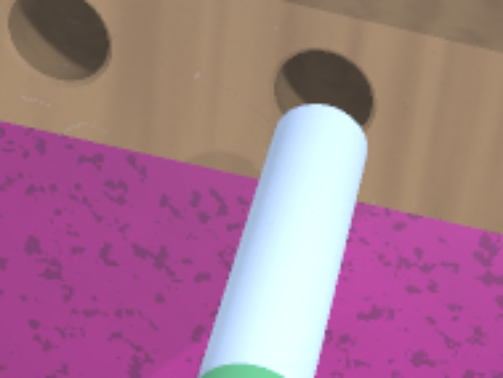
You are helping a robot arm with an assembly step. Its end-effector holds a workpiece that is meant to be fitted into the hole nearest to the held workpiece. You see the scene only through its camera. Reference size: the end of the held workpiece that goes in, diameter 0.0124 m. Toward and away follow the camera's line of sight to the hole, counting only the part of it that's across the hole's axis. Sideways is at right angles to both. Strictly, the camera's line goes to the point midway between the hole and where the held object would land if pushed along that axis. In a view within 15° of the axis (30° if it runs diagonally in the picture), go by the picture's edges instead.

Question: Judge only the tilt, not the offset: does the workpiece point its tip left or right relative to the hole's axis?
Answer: left
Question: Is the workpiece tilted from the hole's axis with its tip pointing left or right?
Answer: left
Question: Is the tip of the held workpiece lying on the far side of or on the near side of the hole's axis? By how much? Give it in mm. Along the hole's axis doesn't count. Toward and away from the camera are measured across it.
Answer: near side, 1.6 mm
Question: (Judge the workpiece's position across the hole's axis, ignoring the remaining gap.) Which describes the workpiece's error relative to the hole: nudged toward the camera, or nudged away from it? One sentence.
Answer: It's nudged toward the camera.
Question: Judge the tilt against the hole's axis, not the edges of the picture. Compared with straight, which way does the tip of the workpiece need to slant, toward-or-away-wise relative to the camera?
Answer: Away from the camera
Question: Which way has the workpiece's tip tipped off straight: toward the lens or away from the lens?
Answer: Toward the lens, by 5°.
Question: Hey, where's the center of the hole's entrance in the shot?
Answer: x=322, y=98
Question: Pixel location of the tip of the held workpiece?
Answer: x=322, y=139
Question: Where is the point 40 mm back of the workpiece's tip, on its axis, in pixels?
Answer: x=267, y=340
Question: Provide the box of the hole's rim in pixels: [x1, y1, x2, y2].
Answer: [273, 53, 371, 142]
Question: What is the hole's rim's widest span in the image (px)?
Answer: 102 px
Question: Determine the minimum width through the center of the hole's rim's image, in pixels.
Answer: 85 px
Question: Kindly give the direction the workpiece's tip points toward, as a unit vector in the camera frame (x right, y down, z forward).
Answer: [0.03, -0.70, 0.71]
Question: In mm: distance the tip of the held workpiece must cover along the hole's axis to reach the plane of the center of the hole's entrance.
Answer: 12.7 mm
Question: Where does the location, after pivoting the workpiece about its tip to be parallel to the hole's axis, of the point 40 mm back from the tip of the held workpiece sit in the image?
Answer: x=251, y=308
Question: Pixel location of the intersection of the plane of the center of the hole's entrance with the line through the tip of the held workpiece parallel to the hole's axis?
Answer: x=340, y=95
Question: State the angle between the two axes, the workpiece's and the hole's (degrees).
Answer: 7 deg
